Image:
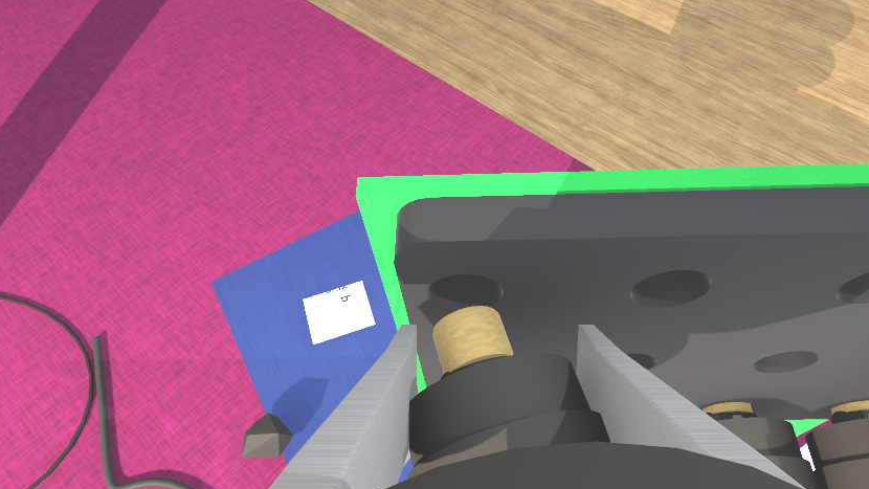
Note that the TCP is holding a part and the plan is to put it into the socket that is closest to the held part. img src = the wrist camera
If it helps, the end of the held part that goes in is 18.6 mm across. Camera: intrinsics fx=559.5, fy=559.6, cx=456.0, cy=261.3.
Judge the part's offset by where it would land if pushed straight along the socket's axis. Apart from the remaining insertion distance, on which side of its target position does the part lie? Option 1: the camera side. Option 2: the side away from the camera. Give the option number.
2

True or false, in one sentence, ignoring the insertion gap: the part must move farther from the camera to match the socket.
False, it must not move farther from the camera.

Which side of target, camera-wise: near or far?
Far.

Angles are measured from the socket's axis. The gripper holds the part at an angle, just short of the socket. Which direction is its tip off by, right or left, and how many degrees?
Left, 16 degrees

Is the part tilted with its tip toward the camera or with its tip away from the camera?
It's tilted 2° with its tip away from the camera.
